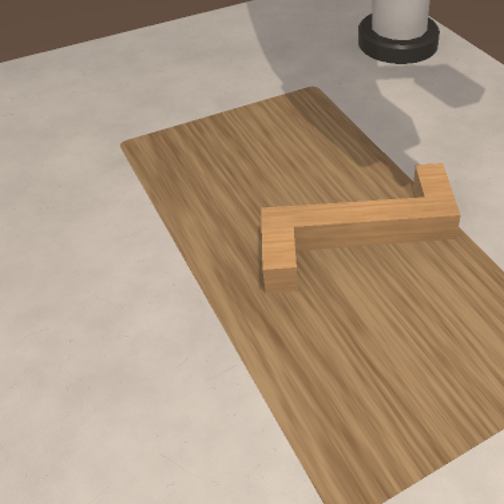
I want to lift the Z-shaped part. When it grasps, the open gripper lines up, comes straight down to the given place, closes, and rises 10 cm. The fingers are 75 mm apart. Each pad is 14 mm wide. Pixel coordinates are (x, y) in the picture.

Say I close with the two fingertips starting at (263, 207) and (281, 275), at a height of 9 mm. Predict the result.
A finger hits the Z-shaped part on the way in.
